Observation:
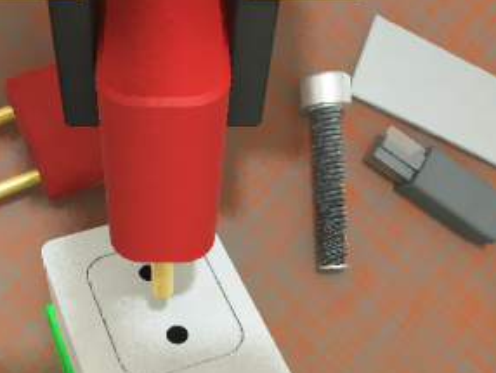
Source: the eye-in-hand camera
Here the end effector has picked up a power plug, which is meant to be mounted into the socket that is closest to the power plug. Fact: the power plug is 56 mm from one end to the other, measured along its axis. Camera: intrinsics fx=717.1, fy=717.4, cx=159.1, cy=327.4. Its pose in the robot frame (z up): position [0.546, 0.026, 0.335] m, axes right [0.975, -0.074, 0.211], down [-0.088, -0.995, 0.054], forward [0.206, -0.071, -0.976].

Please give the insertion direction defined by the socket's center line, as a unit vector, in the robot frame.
[0.12, -0.60, -0.79]
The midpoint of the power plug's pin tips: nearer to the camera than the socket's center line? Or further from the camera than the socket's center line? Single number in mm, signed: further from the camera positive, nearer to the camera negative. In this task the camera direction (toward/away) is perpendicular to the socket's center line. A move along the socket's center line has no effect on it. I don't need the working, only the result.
+1
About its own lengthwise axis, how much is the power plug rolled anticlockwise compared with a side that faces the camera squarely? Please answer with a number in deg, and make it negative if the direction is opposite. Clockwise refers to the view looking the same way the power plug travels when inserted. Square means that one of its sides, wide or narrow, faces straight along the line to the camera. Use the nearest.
0
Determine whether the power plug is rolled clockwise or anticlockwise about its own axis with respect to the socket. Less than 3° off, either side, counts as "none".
clockwise
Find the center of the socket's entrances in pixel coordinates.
x=162, y=302
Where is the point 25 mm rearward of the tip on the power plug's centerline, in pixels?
x=162, y=171
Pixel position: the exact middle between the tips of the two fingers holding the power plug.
x=162, y=94
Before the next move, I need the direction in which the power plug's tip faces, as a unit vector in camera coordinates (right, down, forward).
[0.00, 0.55, 0.84]
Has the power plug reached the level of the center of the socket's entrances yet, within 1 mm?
no
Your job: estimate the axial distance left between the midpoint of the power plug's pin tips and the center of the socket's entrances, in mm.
16 mm
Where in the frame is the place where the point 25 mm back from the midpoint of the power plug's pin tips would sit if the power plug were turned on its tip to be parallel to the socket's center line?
x=162, y=171
